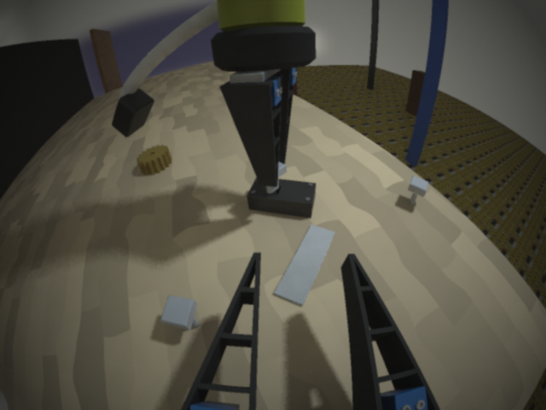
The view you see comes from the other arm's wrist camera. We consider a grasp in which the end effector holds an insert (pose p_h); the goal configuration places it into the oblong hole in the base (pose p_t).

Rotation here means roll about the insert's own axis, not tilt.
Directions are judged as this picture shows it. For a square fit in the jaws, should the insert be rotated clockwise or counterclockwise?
Counterclockwise

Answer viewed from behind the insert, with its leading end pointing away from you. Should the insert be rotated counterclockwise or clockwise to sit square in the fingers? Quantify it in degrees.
Counterclockwise, 30 degrees

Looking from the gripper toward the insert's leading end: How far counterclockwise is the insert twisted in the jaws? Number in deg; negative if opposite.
-30

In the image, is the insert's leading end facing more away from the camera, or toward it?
Away
